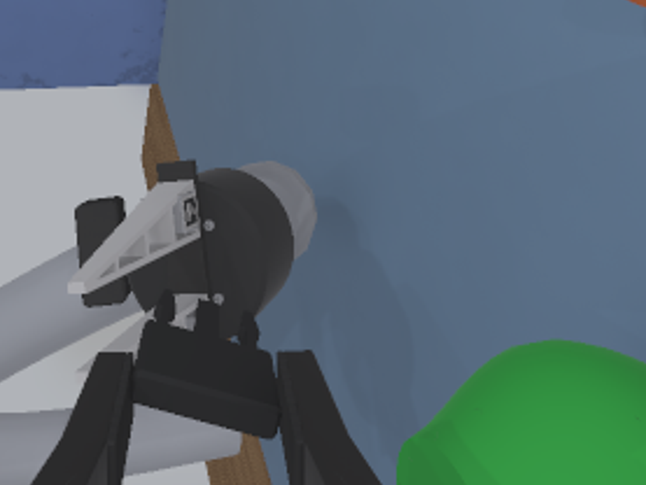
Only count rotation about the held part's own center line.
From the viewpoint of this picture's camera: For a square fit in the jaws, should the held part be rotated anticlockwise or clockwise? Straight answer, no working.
Anticlockwise

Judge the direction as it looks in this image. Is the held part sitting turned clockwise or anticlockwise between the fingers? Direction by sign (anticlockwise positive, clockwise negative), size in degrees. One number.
-15
